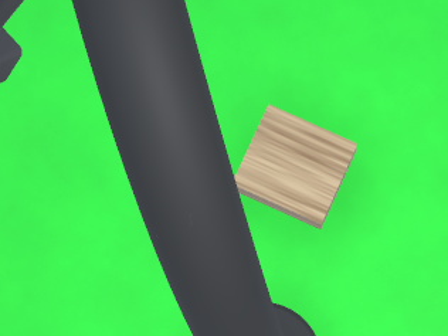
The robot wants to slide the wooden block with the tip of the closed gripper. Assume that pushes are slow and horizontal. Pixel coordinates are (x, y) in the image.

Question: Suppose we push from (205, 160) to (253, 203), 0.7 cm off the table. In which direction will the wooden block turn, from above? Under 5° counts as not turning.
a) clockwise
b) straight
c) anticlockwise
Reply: c
